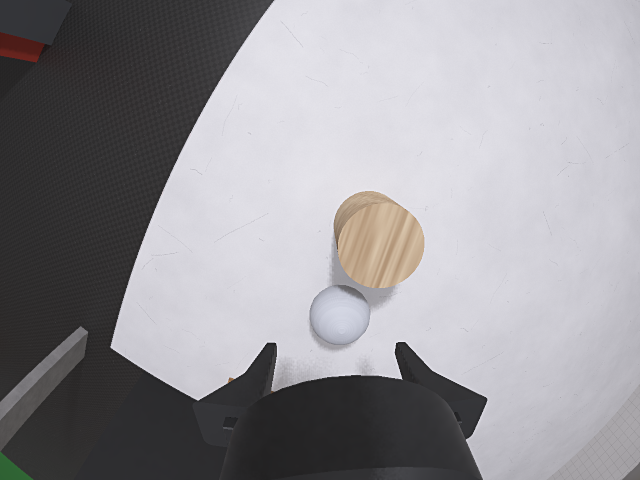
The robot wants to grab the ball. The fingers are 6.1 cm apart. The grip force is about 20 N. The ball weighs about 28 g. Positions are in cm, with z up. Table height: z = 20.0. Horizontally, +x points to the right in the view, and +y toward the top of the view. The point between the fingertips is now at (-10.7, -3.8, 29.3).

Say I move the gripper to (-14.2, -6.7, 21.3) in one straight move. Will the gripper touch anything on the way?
Yes

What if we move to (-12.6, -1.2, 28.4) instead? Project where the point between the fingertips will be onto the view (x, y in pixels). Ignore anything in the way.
(300, 297)

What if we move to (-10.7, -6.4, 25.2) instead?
(332, 344)

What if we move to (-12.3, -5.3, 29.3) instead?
(307, 371)

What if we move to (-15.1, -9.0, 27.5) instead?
(265, 395)
